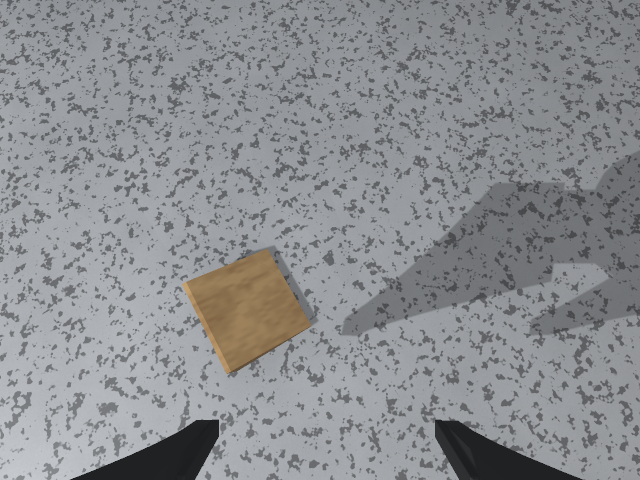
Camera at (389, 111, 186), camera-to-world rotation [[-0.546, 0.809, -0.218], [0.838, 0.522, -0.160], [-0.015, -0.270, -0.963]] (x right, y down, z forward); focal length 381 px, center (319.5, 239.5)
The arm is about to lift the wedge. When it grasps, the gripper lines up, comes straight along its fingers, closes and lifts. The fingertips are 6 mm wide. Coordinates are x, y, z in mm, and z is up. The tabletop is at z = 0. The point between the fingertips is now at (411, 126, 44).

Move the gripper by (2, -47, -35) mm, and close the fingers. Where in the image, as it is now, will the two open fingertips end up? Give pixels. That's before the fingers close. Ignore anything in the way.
(155, 351) and (317, 351)

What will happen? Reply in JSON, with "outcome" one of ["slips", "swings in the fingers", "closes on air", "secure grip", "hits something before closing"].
{"outcome": "slips"}

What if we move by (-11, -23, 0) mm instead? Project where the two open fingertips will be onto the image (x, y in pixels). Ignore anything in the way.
(186, 360) and (391, 360)

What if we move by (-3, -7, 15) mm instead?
(192, 415) and (430, 415)

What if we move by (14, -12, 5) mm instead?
(160, 448) and (385, 449)
